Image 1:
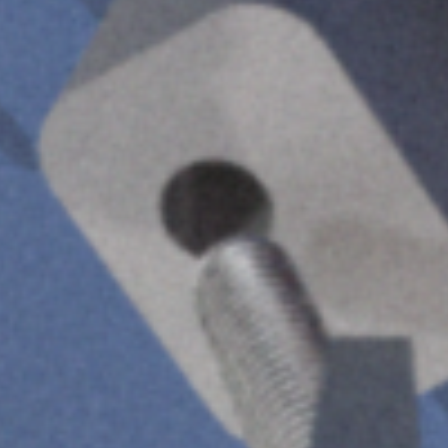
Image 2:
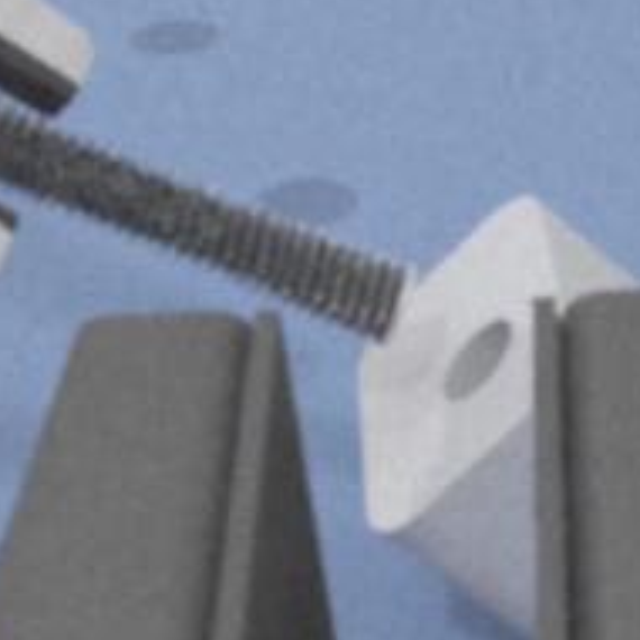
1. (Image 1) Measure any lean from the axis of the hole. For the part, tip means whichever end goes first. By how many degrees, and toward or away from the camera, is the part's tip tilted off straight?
10.9 degrees, away from the camera.
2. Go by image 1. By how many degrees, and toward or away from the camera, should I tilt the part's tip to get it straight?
10.9 degrees, toward the camera.
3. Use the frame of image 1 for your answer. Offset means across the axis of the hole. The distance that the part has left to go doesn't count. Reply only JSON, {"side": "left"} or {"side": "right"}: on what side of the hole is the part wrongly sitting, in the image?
{"side": "right"}
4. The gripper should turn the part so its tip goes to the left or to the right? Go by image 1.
So the tip goes to the right.
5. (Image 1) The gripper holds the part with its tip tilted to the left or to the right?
The tip is tilted to the left.
